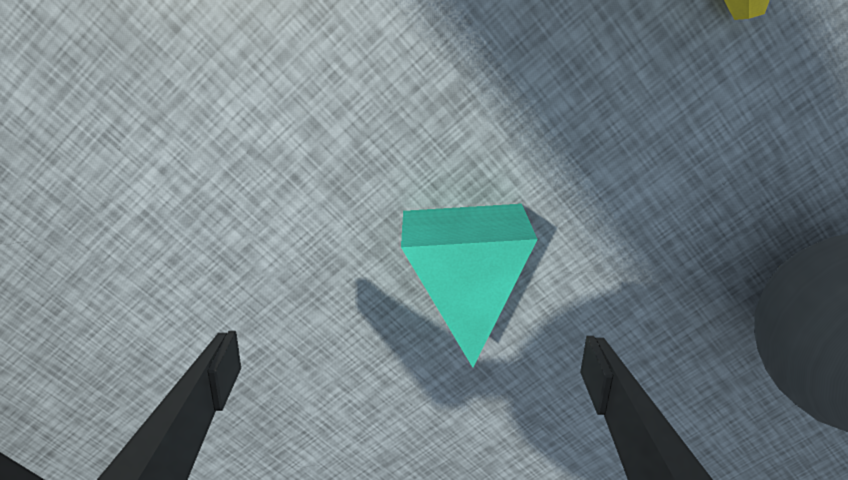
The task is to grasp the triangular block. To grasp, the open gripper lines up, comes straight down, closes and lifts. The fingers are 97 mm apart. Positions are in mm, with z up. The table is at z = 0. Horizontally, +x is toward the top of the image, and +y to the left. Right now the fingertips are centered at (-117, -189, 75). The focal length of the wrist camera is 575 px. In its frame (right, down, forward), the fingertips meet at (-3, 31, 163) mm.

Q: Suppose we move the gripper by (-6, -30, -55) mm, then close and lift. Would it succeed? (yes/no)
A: yes
